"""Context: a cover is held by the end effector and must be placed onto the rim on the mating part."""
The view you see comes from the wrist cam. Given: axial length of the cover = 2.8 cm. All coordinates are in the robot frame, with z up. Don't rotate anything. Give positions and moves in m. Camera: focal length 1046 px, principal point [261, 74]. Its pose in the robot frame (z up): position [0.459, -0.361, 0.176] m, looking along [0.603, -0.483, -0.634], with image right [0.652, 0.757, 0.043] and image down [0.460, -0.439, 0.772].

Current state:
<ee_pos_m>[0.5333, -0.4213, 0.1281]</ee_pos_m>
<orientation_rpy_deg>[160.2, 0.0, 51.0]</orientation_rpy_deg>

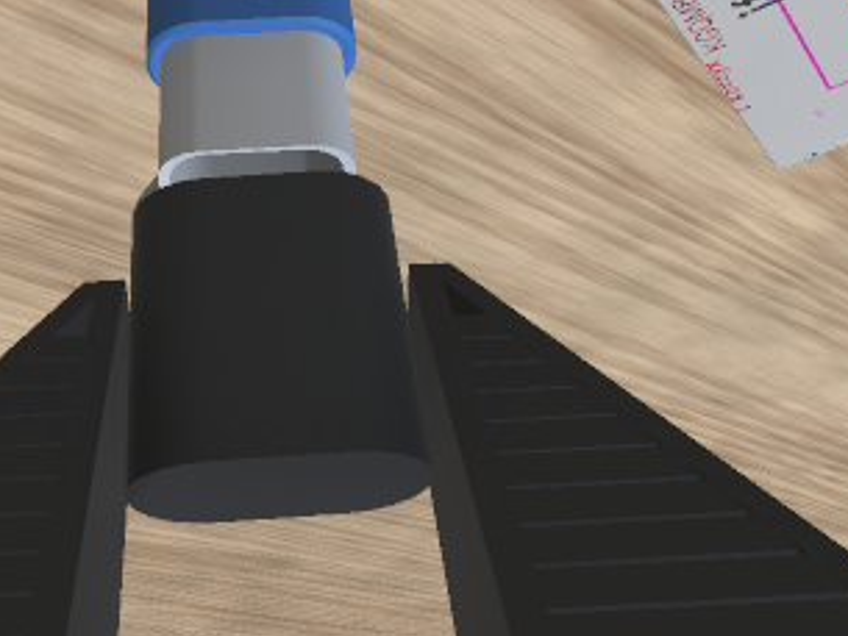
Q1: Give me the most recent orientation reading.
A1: [160.2, 0.0, 51.0]

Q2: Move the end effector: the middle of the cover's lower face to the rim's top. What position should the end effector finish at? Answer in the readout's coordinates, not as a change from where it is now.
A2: [0.5332, -0.4215, 0.1231]
